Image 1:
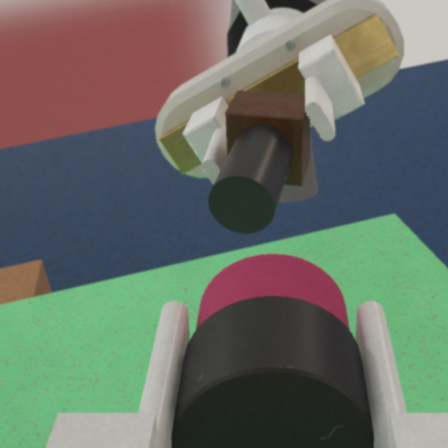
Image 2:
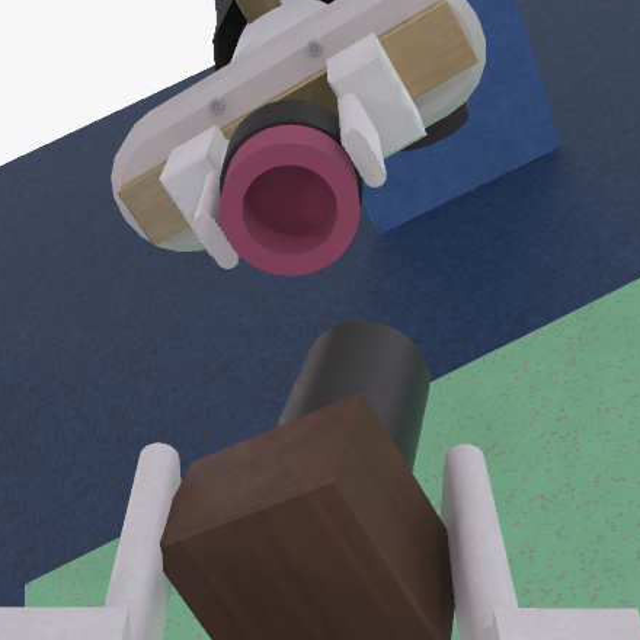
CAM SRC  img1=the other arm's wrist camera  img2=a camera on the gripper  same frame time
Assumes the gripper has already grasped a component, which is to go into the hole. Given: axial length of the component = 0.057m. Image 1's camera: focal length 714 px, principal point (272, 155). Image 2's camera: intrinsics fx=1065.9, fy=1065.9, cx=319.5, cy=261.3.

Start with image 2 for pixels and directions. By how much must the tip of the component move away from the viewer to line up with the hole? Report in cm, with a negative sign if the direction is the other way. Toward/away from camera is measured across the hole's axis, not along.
-0.6

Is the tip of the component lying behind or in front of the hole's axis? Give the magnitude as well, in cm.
0.6 cm behind
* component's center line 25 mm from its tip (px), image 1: (257, 166)
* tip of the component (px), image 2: (366, 377)

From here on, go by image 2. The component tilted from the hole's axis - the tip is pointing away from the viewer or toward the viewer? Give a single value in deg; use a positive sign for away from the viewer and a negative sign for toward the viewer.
-2

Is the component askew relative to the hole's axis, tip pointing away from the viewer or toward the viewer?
toward

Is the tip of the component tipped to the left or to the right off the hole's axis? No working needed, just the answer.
right

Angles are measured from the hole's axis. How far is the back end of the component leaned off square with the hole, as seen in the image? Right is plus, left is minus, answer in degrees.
-12°
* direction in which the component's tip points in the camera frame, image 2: [0.20, -0.39, 0.90]
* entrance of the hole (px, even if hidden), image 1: (272, 316)
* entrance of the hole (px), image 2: (289, 211)
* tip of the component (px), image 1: (241, 205)
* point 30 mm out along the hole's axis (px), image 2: (286, 258)
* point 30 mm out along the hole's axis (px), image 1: (272, 243)
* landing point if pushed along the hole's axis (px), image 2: (352, 232)
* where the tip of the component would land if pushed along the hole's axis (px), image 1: (228, 358)
